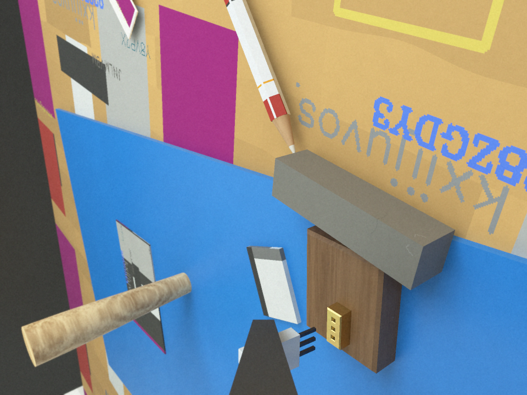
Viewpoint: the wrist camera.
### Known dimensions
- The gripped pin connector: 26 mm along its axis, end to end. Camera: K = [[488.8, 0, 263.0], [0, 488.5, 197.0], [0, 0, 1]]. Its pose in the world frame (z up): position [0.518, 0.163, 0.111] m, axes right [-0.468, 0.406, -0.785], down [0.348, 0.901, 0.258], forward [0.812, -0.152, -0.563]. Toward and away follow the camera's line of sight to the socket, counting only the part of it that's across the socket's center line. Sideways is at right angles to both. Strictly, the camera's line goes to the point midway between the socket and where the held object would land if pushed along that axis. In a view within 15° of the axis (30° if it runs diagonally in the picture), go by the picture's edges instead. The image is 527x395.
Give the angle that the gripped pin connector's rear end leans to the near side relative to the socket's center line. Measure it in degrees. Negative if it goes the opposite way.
-1.5
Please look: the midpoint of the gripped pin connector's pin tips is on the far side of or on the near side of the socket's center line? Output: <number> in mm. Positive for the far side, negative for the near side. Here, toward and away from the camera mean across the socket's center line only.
-0.5
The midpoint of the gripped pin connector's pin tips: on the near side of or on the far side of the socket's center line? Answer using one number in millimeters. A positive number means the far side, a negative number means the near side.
-0.5
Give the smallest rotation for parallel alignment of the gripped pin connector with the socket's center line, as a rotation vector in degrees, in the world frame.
[-5, -2, 0]
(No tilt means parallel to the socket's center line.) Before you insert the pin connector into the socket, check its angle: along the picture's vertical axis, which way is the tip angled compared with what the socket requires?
Down
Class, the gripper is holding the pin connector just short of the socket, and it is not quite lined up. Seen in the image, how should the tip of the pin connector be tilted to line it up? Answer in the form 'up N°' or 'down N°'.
up 5.4°
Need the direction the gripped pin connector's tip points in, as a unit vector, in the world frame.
[-0.04, 0.09, -1.00]
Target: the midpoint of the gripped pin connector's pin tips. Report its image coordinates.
[314, 338]
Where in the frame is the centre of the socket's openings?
[333, 329]
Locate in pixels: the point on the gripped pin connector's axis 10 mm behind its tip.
[288, 349]
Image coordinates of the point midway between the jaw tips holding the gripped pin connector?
[263, 348]
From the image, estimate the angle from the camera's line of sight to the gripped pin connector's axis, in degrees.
58.6
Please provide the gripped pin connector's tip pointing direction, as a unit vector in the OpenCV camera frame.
[0.84, -0.19, 0.51]
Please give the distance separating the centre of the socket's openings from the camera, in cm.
16.5 cm
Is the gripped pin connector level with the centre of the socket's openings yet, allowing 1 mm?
No
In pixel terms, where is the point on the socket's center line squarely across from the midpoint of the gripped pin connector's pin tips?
[314, 340]
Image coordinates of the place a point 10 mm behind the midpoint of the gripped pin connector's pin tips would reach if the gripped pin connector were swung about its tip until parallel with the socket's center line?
[290, 352]
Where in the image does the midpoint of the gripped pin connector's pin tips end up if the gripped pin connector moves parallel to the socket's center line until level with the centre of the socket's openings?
[333, 327]
